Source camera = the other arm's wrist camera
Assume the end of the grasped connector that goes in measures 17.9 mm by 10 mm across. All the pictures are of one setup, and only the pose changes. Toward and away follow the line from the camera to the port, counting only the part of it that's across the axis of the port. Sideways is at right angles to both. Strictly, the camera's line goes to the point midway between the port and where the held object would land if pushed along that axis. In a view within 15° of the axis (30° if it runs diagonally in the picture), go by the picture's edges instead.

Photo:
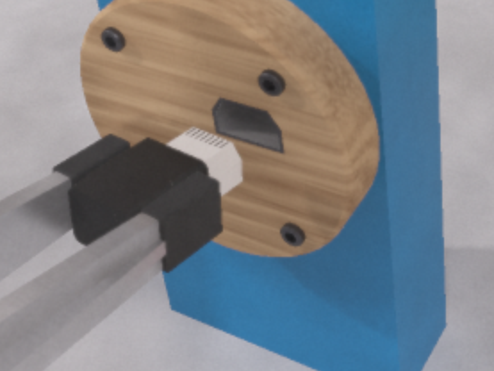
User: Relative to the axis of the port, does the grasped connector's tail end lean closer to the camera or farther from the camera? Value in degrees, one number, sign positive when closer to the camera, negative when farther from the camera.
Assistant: +4
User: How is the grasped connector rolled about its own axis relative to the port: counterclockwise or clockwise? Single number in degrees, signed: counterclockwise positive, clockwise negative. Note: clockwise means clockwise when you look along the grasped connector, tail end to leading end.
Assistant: +1
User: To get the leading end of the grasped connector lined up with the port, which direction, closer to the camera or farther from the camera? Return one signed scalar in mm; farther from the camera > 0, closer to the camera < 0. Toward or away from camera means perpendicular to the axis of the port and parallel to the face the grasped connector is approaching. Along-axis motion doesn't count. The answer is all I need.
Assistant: -3
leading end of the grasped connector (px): [214, 151]
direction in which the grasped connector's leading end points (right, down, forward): [0.62, -0.35, 0.70]
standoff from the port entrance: 11 mm

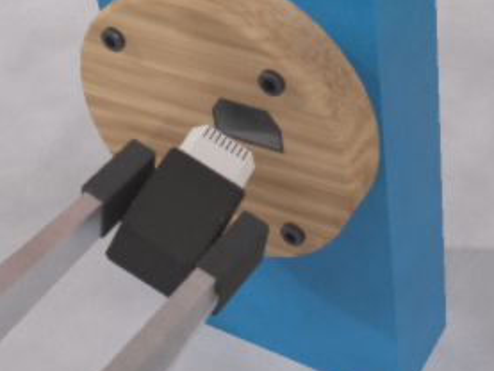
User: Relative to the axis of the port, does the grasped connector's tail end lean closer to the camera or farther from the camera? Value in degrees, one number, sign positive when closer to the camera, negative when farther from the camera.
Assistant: +5
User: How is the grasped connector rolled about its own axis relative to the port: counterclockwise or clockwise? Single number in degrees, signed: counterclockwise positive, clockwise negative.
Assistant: -30
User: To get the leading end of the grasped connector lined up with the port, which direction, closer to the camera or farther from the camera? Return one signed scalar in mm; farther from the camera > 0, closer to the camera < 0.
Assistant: 0
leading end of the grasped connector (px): [222, 149]
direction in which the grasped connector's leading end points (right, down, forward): [0.39, -0.55, 0.74]
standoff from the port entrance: 11 mm

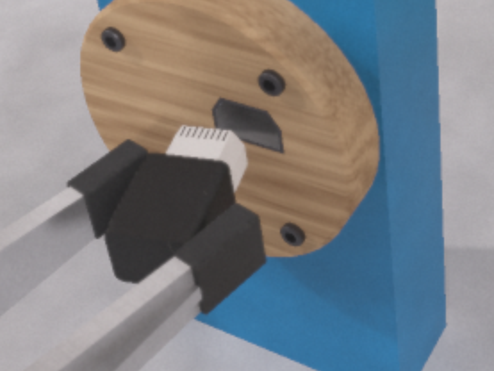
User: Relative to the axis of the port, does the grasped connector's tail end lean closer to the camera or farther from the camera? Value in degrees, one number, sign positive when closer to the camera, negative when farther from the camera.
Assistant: +9
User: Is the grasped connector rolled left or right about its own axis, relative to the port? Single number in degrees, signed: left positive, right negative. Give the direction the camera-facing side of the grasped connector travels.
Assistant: 0
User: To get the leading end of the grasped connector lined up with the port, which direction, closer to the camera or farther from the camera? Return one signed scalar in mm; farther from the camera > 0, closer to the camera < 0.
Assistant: +4
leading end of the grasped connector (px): [210, 143]
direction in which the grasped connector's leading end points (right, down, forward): [0.29, -0.56, 0.78]
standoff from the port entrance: 15 mm

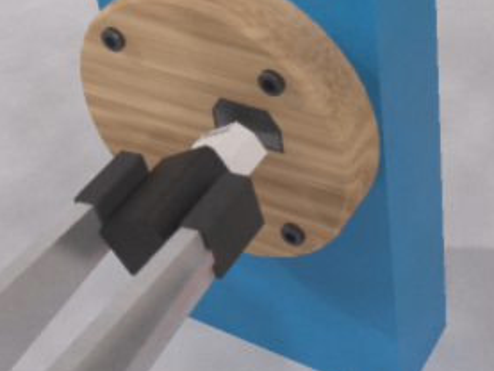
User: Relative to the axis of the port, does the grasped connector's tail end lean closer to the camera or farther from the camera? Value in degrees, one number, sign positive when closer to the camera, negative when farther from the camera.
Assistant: 0
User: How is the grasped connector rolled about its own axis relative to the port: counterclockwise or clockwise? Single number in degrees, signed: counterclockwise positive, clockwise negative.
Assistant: +33
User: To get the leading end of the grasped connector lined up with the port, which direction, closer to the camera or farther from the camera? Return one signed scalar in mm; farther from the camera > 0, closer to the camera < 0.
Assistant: +2
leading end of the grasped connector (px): [232, 143]
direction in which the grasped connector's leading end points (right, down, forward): [0.52, -0.53, 0.68]
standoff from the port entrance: 9 mm

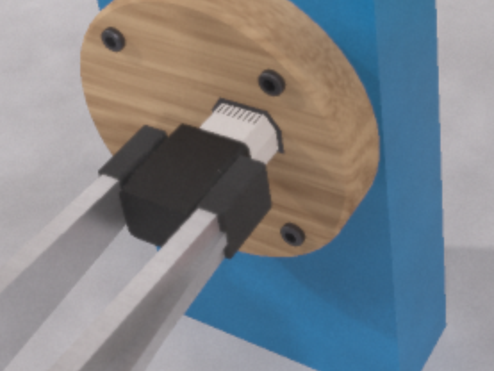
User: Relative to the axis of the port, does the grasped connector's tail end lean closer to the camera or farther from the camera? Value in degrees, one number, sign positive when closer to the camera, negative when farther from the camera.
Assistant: 0
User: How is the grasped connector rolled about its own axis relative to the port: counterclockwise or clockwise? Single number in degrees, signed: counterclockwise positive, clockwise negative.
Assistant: 0
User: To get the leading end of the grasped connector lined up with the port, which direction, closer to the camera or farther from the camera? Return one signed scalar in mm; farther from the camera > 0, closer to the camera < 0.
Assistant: 0
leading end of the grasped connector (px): [246, 124]
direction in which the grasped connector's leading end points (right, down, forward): [0.52, -0.53, 0.68]
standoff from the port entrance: 0 mm

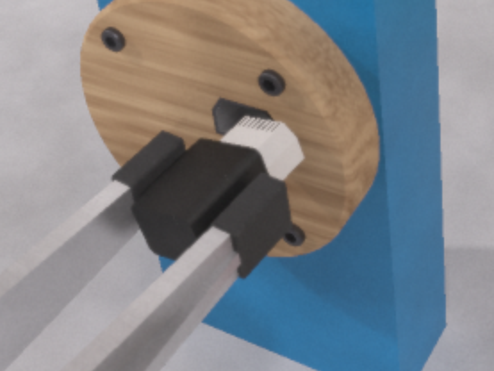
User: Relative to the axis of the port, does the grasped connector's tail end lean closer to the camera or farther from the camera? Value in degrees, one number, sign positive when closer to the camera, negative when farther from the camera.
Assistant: -4
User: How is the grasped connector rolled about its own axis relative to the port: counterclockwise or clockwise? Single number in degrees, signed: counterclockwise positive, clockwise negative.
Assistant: +14
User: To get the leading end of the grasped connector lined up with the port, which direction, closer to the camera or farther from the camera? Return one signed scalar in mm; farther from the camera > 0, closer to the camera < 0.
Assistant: +6
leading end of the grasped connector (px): [270, 135]
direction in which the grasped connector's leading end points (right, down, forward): [0.60, -0.52, 0.61]
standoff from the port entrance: 2 mm

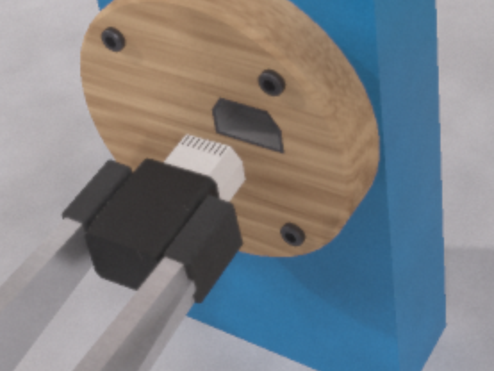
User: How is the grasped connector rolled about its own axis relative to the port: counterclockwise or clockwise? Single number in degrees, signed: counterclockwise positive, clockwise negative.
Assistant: -1
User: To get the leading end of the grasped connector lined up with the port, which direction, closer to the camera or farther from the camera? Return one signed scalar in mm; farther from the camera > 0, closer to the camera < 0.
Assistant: -3
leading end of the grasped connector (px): [211, 154]
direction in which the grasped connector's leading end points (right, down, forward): [0.47, -0.55, 0.69]
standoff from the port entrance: 12 mm

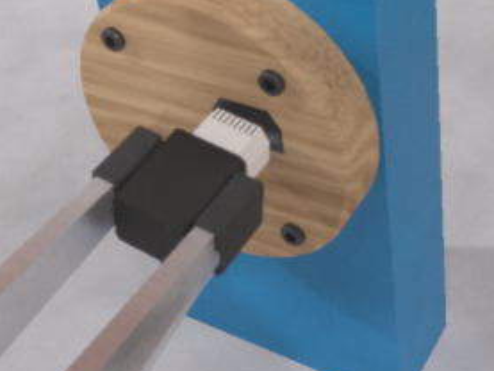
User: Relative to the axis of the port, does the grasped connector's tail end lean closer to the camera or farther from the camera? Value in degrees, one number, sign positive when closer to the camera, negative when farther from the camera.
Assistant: 0
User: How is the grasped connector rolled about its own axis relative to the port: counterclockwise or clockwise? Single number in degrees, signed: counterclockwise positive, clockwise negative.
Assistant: -10
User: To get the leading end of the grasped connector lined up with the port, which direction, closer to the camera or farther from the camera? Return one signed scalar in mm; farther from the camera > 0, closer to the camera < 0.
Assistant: 0
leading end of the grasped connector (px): [239, 131]
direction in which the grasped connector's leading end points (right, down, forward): [0.52, -0.53, 0.67]
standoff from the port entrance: 4 mm
